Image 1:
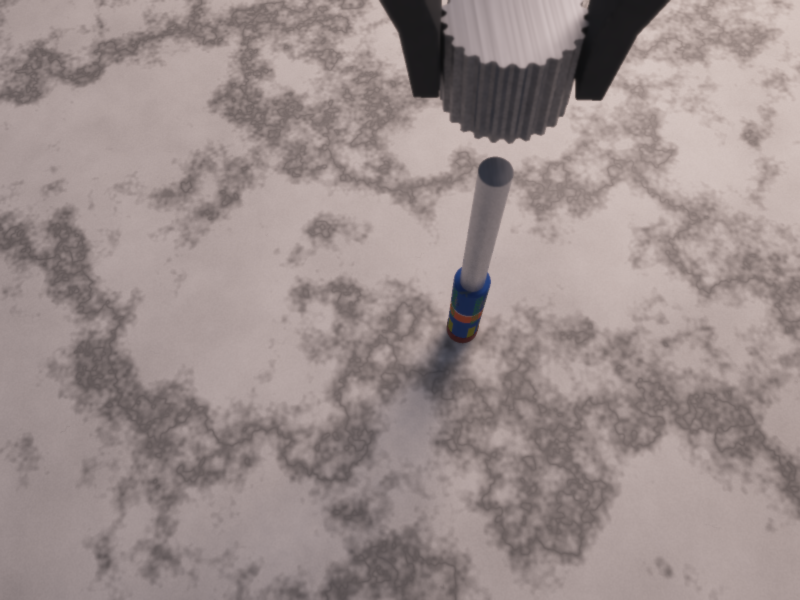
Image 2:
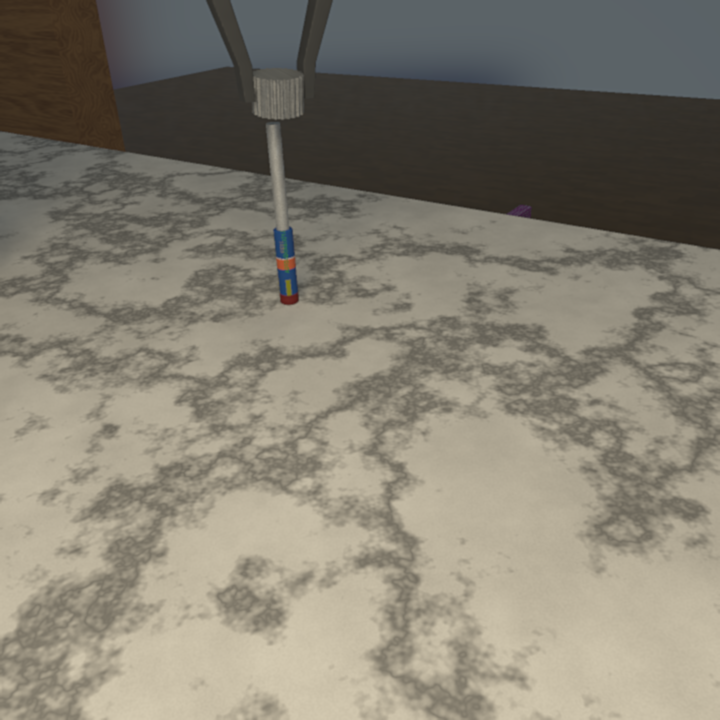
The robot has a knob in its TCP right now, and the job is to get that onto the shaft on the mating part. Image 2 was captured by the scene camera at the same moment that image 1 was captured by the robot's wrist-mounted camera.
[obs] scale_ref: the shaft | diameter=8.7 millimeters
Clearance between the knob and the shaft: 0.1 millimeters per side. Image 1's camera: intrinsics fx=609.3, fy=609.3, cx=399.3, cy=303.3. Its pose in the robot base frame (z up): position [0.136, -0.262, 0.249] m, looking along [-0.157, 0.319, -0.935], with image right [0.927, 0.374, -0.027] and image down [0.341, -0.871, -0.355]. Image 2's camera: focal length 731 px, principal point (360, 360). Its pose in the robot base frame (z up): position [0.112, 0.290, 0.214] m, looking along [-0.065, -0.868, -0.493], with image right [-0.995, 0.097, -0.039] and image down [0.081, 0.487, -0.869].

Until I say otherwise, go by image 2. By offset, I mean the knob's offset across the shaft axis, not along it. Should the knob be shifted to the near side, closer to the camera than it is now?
No
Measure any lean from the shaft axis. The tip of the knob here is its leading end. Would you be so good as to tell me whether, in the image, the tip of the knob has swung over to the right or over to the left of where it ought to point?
It has swung 3° over to the left.
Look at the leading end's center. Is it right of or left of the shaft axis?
Right
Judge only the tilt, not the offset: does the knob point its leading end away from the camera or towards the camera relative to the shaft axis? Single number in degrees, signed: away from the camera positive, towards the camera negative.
+5
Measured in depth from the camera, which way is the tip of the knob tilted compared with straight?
Away from the camera
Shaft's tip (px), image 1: (495, 171)
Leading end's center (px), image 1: (503, 94)
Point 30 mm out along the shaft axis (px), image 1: (514, 86)
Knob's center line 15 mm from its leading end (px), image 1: (510, 41)
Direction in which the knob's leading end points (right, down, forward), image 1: [0.05, 0.45, 0.89]
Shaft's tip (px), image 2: (272, 123)
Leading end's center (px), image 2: (278, 111)
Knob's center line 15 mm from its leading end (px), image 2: (277, 85)
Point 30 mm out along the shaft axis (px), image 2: (267, 71)
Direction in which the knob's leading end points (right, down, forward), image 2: [-0.03, 0.83, 0.56]
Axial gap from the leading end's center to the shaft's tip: 0.93 cm
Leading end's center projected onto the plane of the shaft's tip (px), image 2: (279, 128)
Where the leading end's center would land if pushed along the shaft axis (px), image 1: (498, 119)
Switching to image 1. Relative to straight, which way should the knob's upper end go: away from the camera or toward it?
Its upper end should go toward the camera.
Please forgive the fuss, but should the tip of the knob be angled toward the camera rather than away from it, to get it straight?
No
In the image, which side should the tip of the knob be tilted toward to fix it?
Left
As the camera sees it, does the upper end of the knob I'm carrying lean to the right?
No
